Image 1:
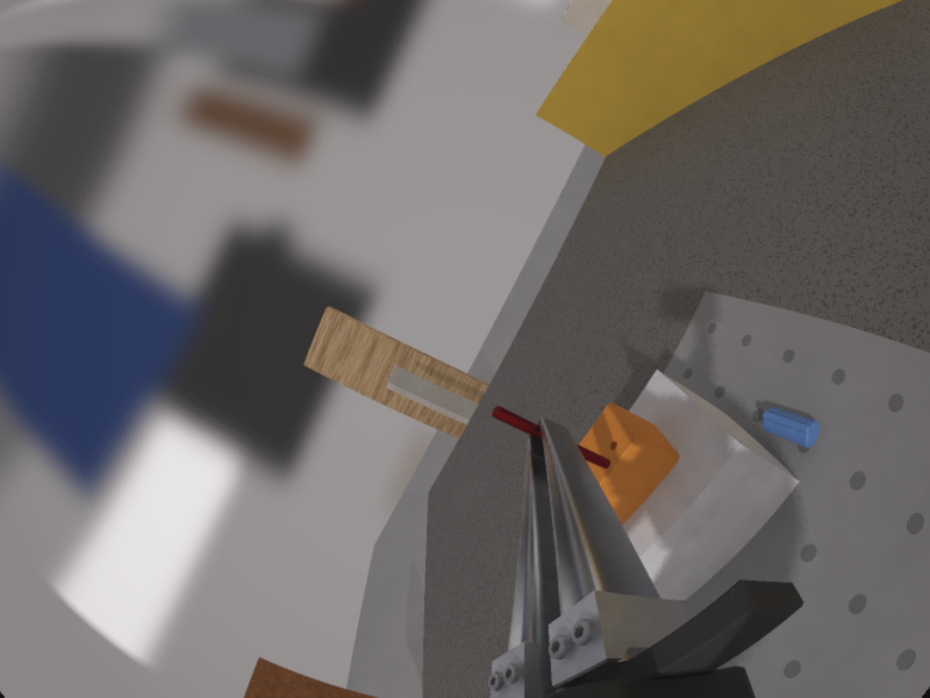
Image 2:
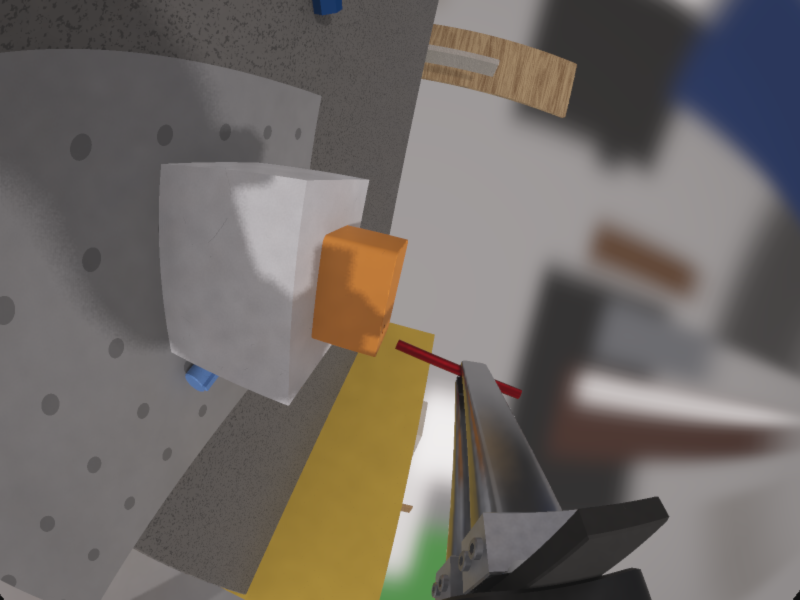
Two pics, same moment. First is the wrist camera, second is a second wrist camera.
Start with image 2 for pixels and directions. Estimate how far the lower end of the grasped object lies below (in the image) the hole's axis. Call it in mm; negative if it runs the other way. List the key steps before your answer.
Leading end at (397, 344), hole at (383, 329)
Gap along the axis ≈ 11.0 mm
Pushed straight in, it lands at (377, 338)
Its miss has a component of 10.6 px toward the bottom of the picture
Scale that way ≈ 1.76 px/mm
Offset = 10.6 / 1.76 = 6.0 mm
Answer: 6.0

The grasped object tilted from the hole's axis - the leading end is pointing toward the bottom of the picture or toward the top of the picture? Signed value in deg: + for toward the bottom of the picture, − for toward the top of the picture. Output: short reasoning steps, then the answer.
Leading end at (397, 344)
50 mm back along its center line: (483, 380)
If it were straight, that would be at (486, 367)
The difference has a component of 13.1 px toward the bottom of the picture
At about 1.85 px/mm, that's 13.1 / 1.85 = 7.1 mm
Its back end leans asin(7.1 / 50) = 8° that way, so its leading end points toward the top of the picture
Answer: -8

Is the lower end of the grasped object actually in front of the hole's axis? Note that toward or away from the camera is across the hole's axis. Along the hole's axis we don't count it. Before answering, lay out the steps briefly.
Image 2: leading end at (397, 344), hole at (383, 329)
Image 1: leading end at (606, 463), hole at (613, 445)
Let g be the gap along the axis, d the offset away from image 2's camera, and s the offset downward in image 2
s ≈ 6.0 mm
In image 2 it looks 9.3 mm out along the axis: 1.0 g + 0.09 d = 9.3
In image 1 it looks 10.4 mm across the axis (down is positive): -0.78 d - 0.62 s = 10.4
Solving: g = 10.9 mm, d = -18.1 mm
Answer: yes

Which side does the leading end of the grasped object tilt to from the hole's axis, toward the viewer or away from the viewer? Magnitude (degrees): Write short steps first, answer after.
If it were straight, the grasped object would be seen about 88° from end-on
It's seen about 85° from end-on
Its back end leans 88 - 85 = 3° toward the viewer, so its leading end points away from the viewer
Answer: away, 3 deg
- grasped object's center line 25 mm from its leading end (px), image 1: (574, 449)
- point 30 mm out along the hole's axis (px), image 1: (573, 427)
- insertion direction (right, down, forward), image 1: [0.89, 0.44, 0.14]
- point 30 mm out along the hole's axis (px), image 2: (432, 342)
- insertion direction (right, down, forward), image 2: [-0.96, -0.26, 0.07]
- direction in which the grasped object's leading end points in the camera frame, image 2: [-0.91, -0.38, 0.15]
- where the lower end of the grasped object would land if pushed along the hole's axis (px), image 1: (620, 469)

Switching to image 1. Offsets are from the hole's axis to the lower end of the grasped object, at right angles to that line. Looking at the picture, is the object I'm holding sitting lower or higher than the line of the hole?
lower

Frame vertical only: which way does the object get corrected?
Toward the top

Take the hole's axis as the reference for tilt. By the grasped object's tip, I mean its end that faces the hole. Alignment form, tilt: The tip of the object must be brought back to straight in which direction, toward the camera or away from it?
The tip must be brought back 9° toward the camera.
